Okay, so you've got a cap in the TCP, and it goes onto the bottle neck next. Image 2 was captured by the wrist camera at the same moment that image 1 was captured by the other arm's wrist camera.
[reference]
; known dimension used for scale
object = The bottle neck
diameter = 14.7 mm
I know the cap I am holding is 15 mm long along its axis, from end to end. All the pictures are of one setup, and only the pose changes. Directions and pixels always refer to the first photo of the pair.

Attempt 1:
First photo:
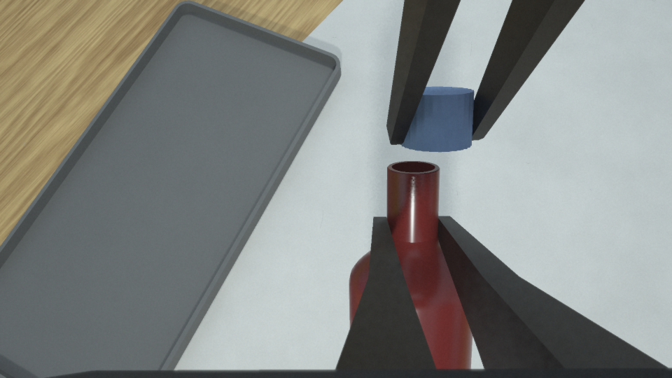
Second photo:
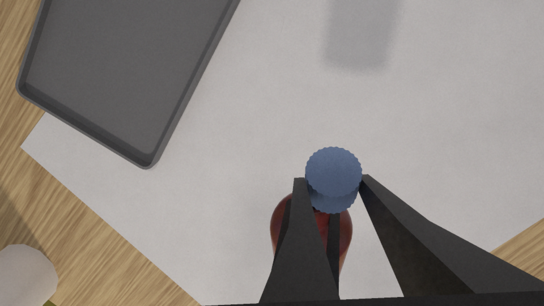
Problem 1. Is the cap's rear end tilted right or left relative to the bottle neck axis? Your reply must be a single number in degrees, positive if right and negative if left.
0.0
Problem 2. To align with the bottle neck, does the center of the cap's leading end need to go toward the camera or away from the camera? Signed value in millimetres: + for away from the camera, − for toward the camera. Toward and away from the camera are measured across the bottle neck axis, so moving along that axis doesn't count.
-1.2
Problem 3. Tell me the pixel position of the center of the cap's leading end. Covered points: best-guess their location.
(435, 144)
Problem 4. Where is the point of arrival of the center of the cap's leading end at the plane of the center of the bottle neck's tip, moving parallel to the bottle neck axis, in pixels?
(435, 166)
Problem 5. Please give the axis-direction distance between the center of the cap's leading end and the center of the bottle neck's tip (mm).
6.3

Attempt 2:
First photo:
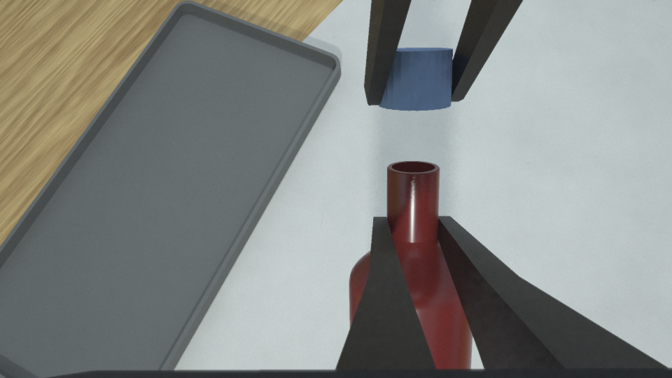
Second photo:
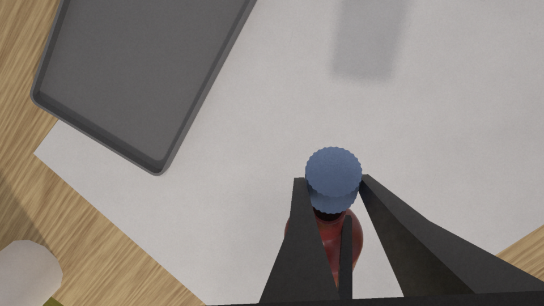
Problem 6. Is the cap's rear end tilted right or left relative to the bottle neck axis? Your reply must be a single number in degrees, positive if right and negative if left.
0.0
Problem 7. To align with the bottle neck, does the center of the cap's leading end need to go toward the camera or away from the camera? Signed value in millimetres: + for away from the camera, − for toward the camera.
0.0
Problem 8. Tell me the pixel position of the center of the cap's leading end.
(414, 105)
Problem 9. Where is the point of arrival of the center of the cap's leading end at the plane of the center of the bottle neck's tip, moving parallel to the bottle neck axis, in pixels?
(413, 166)
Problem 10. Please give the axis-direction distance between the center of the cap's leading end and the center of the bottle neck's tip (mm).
17.2

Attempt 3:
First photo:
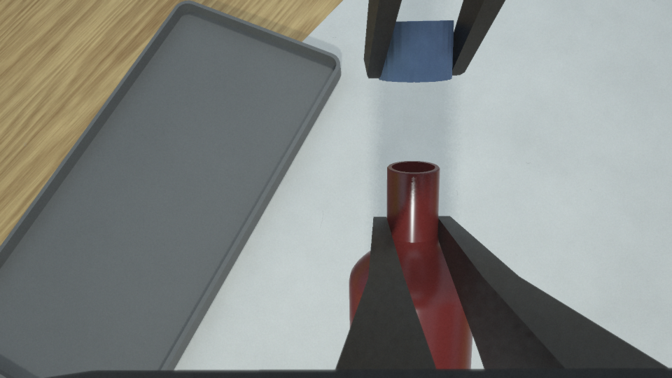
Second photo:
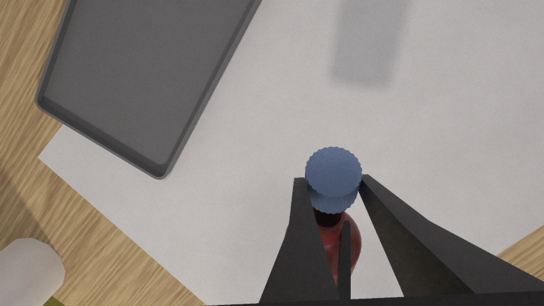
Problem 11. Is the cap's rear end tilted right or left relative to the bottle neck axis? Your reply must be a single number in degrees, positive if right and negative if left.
-0.1
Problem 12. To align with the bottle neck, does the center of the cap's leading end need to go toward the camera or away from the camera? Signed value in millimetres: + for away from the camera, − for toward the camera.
0.0
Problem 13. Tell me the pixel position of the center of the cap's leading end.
(415, 78)
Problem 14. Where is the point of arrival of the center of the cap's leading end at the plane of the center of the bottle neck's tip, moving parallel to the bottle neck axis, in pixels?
(413, 166)
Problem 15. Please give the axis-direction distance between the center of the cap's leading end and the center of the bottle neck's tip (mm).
24.3

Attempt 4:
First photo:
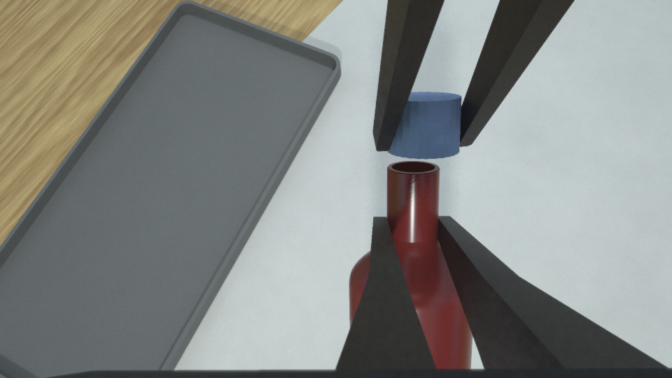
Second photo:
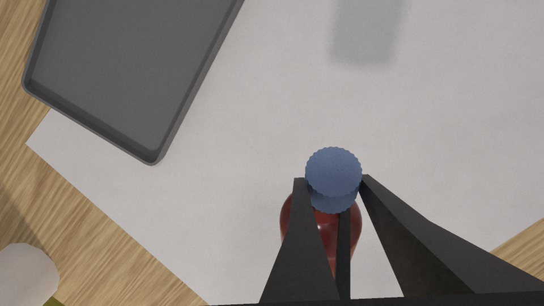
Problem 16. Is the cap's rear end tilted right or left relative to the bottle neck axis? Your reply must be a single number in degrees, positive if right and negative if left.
0.0
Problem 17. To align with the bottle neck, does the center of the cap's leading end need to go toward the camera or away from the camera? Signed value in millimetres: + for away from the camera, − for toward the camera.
2.6
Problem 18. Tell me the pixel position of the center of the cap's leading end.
(422, 150)
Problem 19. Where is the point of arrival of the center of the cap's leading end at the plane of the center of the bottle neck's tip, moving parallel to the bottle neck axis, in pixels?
(422, 169)
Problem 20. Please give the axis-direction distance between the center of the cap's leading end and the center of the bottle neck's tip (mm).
5.3

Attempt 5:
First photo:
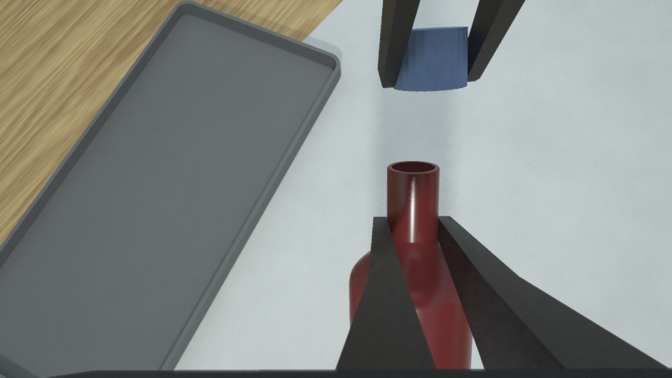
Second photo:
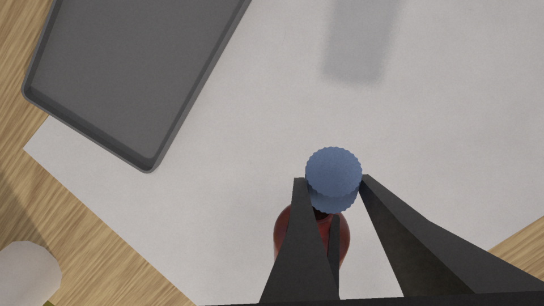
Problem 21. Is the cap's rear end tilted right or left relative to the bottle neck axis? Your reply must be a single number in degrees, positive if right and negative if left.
-1.8
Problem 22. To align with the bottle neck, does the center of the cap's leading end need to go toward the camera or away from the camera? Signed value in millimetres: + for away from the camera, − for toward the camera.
1.5
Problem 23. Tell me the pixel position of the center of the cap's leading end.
(429, 86)
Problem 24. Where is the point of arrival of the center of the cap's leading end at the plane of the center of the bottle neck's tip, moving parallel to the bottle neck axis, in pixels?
(427, 168)
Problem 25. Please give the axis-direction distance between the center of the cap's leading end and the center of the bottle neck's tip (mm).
22.4
